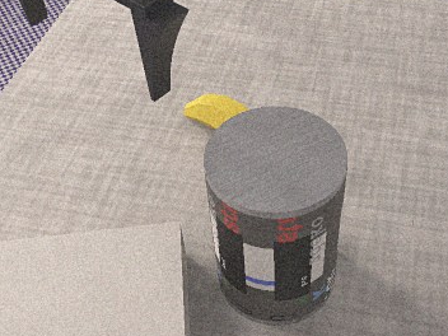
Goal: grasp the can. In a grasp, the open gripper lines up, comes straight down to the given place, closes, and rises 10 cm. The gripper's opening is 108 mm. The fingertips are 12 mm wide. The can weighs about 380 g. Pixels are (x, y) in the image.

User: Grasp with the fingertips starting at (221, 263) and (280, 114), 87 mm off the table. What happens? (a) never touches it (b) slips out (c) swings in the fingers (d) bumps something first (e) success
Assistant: e
